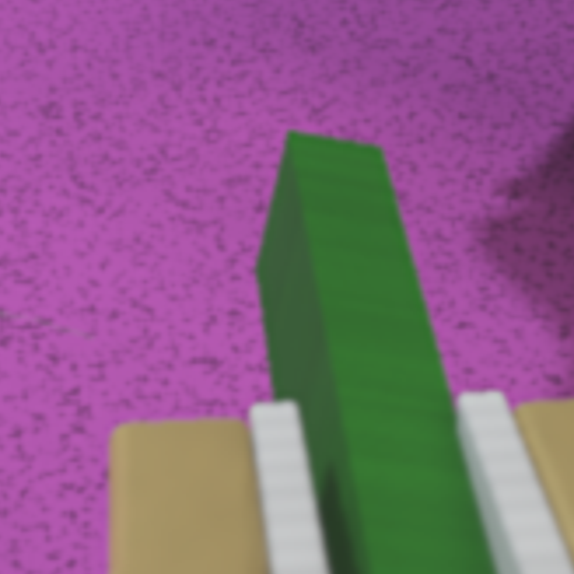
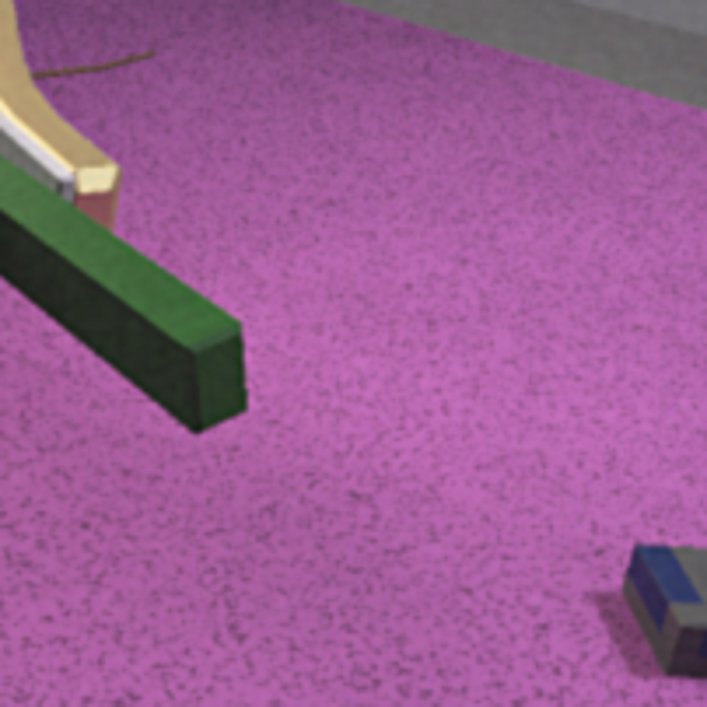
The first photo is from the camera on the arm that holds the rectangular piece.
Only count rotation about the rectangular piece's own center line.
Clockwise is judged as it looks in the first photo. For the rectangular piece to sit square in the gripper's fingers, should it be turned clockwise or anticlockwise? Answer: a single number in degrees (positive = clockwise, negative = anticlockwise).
-13.8
